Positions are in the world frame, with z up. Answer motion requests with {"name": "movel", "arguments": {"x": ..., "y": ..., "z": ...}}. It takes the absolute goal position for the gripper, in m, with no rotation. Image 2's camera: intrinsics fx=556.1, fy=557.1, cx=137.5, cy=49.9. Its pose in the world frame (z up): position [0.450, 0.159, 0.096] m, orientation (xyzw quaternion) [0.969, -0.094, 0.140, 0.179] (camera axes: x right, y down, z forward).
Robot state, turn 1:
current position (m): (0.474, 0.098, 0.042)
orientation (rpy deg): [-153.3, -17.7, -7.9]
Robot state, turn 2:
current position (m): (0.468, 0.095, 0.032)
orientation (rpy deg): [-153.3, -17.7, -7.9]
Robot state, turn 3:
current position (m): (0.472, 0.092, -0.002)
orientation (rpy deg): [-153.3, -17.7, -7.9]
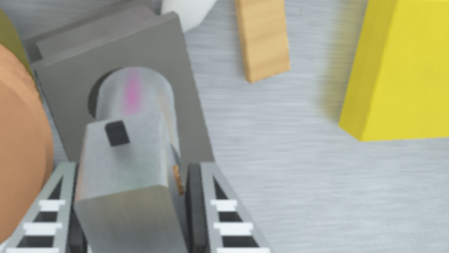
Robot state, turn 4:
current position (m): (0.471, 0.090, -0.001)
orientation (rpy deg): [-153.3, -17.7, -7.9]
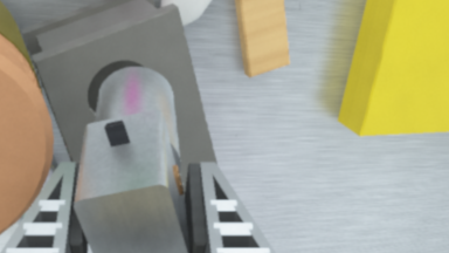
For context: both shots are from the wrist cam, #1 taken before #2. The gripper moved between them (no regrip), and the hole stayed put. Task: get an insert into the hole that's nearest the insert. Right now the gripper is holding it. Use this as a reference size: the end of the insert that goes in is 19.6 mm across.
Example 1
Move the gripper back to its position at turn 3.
{"name": "movel", "arguments": {"x": 0.472, "y": 0.092, "z": -0.002}}
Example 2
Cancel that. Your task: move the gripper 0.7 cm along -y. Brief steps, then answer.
Now at (0.471, 0.090, -0.001)
Move by (0.000, -0.007, 0.000)
x: 0.471 + 0.000 = 0.471
y: 0.090 - 0.007 = 0.083
z: -0.001 + 0.000 = -0.001
=> {"name": "movel", "arguments": {"x": 0.471, "y": 0.083, "z": -0.001}}
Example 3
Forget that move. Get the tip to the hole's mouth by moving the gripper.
{"name": "movel", "arguments": {"x": 0.470, "y": 0.085, "z": -0.015}}
